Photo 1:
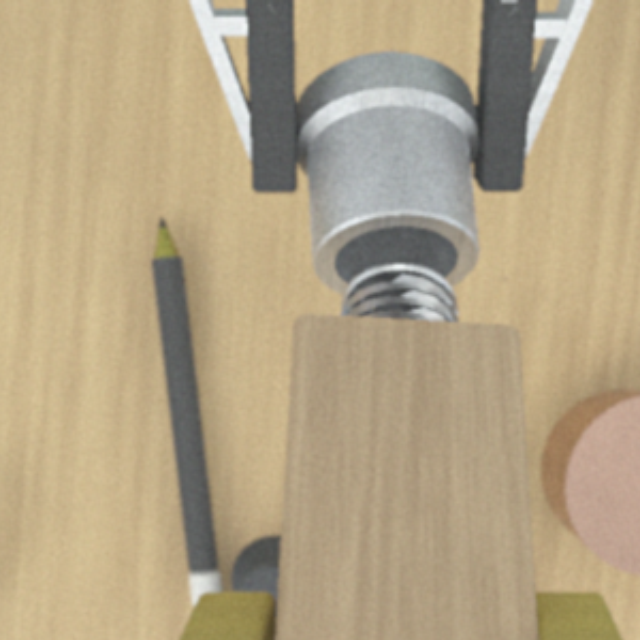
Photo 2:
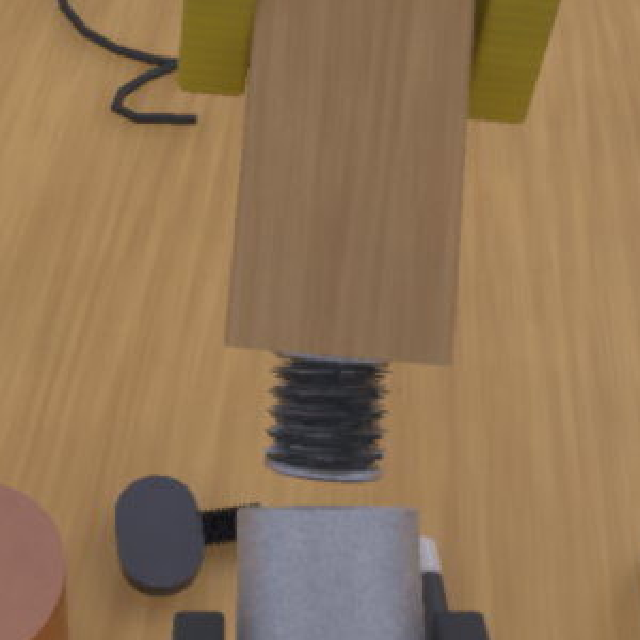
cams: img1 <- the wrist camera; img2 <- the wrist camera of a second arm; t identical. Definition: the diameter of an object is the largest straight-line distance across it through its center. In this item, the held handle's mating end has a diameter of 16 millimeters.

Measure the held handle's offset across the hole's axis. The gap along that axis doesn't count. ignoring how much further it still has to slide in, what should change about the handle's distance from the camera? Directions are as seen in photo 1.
make it closer

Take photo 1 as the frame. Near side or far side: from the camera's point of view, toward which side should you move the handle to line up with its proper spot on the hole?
Near side

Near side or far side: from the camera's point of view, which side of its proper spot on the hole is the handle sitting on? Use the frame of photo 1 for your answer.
Far side

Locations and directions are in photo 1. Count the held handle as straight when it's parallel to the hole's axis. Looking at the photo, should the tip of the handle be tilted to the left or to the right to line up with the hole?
To the left.

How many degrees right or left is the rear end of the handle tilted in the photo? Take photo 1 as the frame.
3° left.

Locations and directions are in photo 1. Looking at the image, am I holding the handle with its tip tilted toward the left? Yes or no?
No

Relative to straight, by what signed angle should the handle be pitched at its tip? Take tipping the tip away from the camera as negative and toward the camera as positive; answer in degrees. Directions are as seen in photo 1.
+12°
